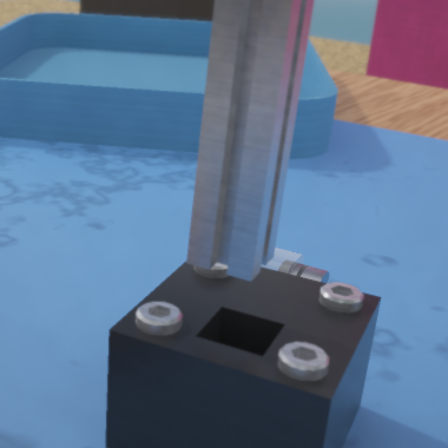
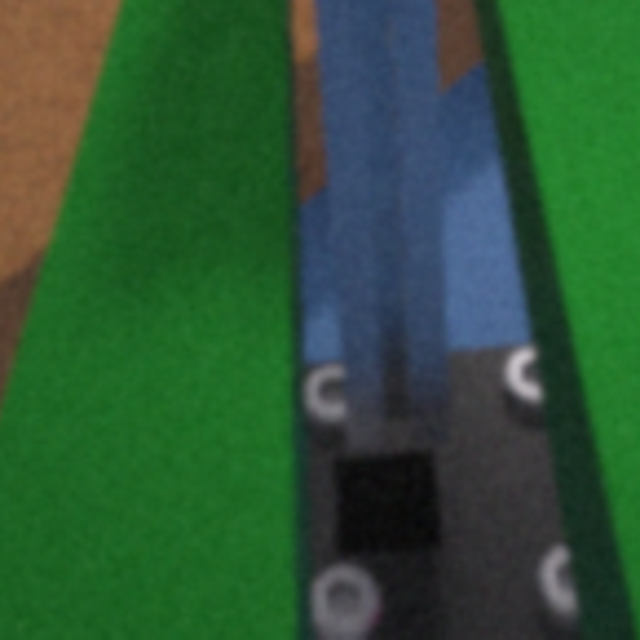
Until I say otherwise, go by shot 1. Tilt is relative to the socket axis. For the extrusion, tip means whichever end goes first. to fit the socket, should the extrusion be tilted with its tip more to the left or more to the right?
right
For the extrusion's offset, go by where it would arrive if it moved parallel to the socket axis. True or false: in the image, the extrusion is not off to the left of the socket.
False
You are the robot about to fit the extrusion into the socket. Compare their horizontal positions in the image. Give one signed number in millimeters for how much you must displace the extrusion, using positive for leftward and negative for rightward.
-2.6 mm
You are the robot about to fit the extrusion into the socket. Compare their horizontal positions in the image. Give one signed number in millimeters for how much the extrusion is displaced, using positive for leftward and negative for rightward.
+2.6 mm
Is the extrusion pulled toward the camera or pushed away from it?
pushed
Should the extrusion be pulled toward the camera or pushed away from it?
pulled
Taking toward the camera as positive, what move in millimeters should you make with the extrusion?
2.7 mm
